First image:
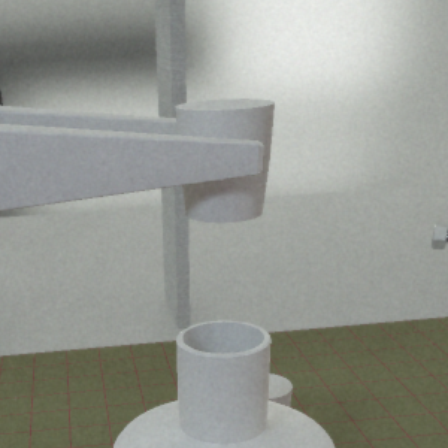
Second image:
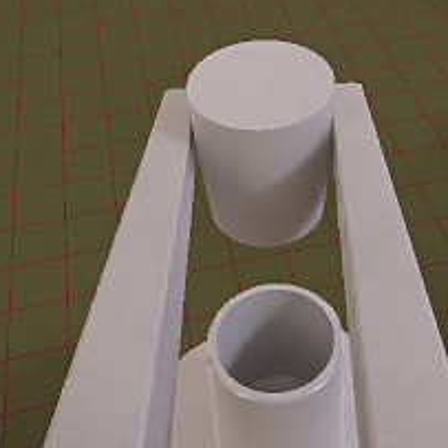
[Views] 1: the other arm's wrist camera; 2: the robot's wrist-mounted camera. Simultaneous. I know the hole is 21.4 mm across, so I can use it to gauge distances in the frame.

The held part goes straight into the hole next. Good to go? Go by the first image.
Yes. It's lined up and straight, so push it straight in.
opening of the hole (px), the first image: [223, 337]
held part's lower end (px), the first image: [224, 213]
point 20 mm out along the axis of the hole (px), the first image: [223, 262]
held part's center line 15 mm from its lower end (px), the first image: [224, 148]
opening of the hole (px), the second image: [275, 338]
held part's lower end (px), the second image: [267, 203]
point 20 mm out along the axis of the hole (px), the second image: [270, 257]
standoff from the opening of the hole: 32.2 mm
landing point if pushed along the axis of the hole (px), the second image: [275, 338]
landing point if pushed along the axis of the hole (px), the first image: [223, 337]
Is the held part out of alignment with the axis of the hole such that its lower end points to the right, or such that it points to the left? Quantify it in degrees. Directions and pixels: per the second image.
0°
